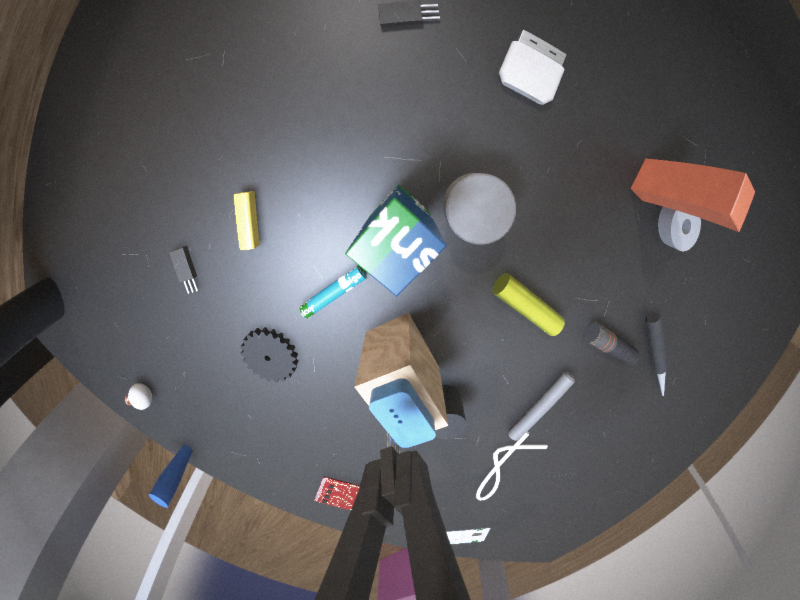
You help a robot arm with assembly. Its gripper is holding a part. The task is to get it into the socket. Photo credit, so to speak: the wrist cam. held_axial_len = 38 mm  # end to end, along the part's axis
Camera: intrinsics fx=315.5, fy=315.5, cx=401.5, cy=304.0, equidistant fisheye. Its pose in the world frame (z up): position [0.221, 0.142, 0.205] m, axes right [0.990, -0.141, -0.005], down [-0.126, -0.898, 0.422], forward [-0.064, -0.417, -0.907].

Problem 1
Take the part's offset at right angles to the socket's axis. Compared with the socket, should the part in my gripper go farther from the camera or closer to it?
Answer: It should go farther from the camera.
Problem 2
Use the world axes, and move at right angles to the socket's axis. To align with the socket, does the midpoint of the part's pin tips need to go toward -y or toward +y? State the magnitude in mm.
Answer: 4.4 mm -y
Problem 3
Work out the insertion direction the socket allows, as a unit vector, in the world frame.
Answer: [0.00, 0.00, -1.00]
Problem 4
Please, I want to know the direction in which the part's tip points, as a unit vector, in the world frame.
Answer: [-0.08, -0.02, -1.00]
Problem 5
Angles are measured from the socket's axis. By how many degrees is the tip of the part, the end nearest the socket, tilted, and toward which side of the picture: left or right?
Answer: 4° to the left
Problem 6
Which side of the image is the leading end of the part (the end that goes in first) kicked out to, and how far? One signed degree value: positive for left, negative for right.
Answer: 4°
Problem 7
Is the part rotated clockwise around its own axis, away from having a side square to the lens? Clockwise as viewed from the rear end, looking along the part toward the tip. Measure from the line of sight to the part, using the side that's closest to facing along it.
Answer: No
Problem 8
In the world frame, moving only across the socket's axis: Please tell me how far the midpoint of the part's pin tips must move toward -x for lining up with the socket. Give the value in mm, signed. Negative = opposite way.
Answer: -0.6
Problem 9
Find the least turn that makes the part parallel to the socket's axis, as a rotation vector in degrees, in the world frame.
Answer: [1, -5, 0]
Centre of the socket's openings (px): [396, 416]
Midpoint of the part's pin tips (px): [392, 440]
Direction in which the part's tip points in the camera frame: [-0.07, -0.39, 0.92]
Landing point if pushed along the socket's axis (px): [393, 411]
